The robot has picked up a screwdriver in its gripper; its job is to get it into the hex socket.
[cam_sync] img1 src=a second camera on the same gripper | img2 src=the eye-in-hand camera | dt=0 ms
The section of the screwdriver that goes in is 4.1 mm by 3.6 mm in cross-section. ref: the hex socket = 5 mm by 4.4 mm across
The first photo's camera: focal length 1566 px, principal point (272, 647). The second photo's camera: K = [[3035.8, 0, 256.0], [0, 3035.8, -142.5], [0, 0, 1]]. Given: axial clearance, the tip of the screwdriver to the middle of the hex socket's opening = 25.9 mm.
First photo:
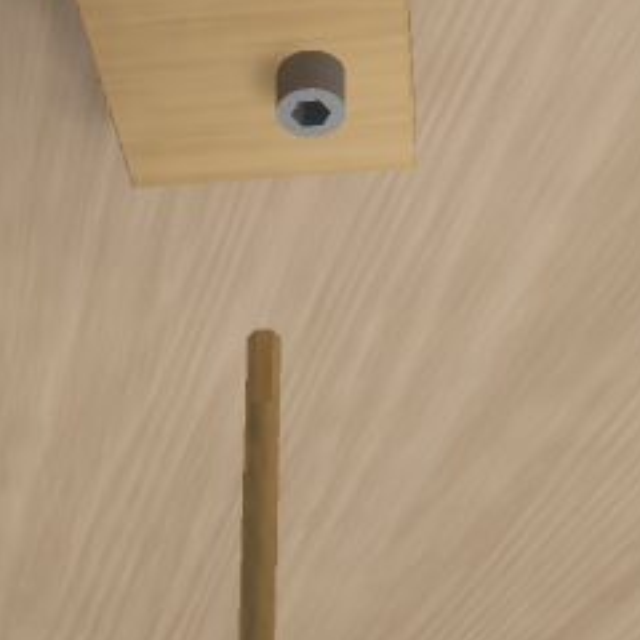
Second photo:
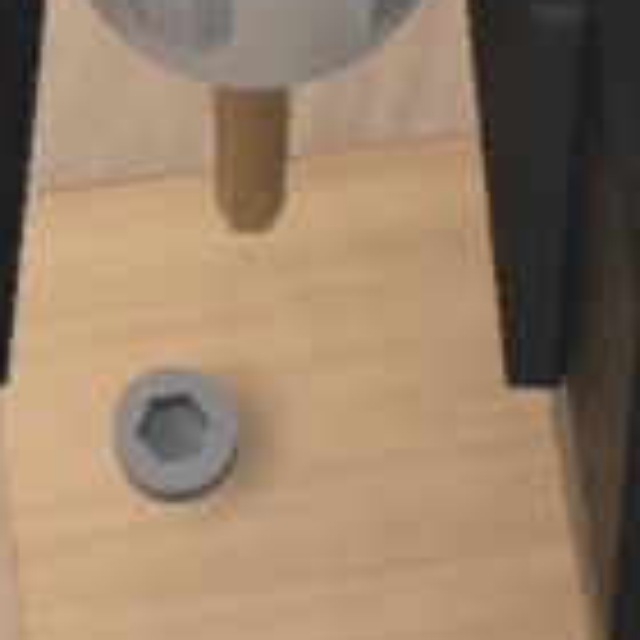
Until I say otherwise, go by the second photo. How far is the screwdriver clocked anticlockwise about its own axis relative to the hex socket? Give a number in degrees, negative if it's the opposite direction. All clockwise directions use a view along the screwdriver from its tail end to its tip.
-8

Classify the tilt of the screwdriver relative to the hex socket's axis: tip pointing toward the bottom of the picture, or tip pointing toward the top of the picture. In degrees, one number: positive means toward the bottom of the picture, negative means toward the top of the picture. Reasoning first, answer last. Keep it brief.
Tip at (250, 205)
30 mm back along its center line: (252, 49)
If it were straight, that would be at (249, 74)
The difference has a component of 26.0 px toward the top of the picture
At about 18.86 px/mm, that's 26.0 / 18.86 = 1.4 mm
Its tail end leans asin(1.4 / 30) = 3° that way, so its tip points toward the bottom of the picture
Final answer: 3

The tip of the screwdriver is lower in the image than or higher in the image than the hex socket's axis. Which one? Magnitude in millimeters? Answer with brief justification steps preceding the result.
Tip at (250, 205), hex socket at (174, 427)
Gap along the axis ≈ 25.9 mm
Pushed straight in, it lands at (251, 290)
Its miss has a component of 137.9 px toward the top of the picture
Scale that way ≈ 14.68 px/mm
Offset = 137.9 / 14.68 = 9.4 mm
Final answer: higher, 9.4 mm

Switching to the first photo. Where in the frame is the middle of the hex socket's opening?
(311, 113)

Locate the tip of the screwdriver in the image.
(264, 335)

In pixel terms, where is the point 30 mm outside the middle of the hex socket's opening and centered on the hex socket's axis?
(310, 320)

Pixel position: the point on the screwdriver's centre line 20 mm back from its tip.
(260, 484)

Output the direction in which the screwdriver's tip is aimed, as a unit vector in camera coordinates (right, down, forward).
[0.02, -0.94, 0.35]

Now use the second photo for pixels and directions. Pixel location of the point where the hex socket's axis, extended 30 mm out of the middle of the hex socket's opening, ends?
(160, 348)

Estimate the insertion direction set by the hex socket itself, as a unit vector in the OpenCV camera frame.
[0.00, 0.33, 0.94]

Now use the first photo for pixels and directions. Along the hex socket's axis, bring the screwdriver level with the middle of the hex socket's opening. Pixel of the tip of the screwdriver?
(267, 164)

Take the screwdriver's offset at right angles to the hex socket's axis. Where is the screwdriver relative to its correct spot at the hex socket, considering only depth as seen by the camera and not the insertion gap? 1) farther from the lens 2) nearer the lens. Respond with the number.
1

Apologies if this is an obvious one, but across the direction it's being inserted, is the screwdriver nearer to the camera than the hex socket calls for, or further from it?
further
